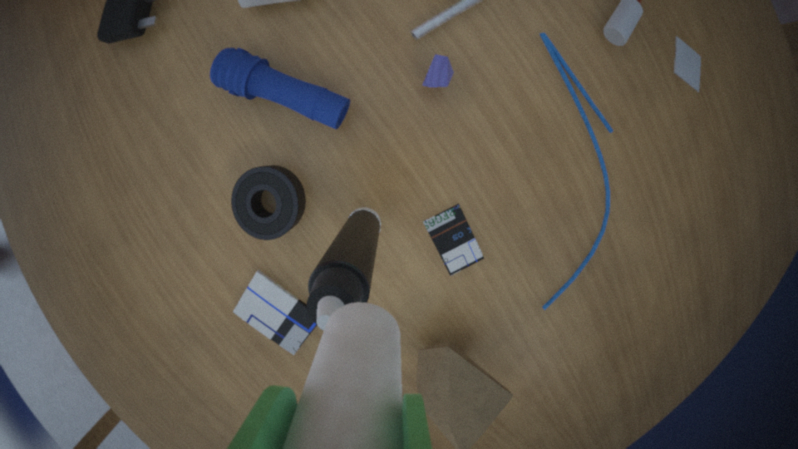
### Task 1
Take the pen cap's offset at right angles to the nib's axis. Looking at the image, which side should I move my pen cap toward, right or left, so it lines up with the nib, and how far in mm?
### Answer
Left, 9.9 mm
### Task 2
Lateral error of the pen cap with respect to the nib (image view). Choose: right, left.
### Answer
Right
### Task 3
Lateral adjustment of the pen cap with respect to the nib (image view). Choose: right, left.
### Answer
Left
